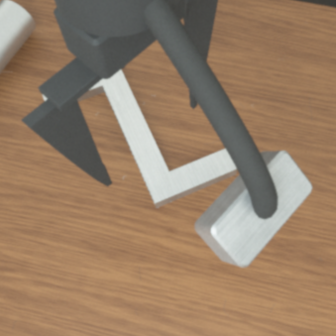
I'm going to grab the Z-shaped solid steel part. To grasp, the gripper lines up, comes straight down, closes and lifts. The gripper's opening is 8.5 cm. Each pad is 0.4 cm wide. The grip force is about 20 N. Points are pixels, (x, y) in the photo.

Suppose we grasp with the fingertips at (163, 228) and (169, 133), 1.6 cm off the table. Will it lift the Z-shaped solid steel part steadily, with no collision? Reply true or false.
false
